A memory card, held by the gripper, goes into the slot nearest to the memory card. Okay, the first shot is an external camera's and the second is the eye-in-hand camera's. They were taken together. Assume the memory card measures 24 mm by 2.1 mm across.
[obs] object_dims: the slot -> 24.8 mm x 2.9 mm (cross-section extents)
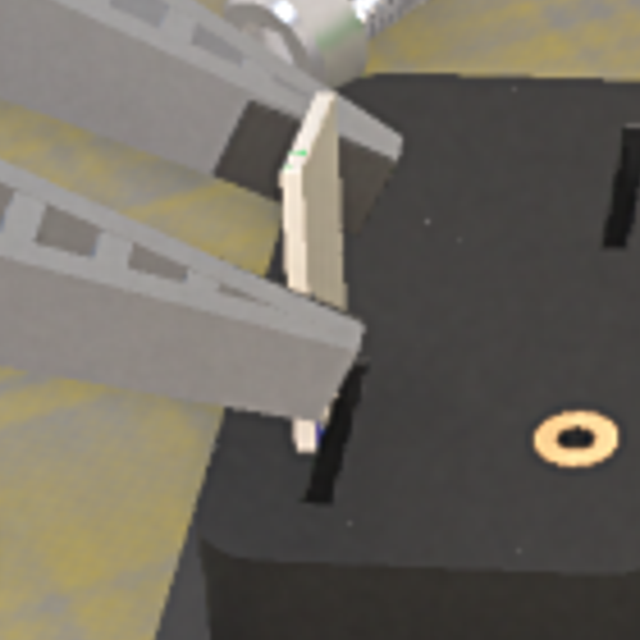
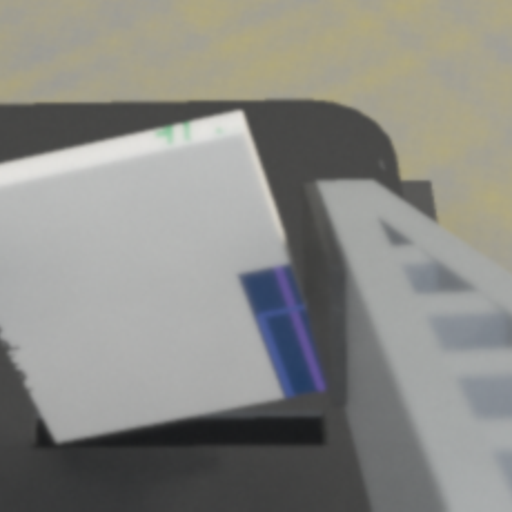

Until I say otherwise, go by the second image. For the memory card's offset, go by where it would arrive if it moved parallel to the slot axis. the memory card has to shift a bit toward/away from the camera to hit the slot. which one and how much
away, 1 mm
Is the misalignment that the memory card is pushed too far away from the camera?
No
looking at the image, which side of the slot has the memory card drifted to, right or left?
right
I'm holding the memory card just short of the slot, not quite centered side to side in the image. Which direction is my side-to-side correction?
Leftward.
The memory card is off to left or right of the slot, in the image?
Right
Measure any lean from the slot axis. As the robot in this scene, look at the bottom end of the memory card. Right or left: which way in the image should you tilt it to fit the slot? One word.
left
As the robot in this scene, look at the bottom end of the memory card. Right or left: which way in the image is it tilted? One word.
right
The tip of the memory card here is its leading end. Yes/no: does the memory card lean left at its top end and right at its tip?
yes
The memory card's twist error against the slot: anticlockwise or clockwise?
The twist error is anticlockwise.
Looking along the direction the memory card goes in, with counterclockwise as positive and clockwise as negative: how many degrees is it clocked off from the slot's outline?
2°
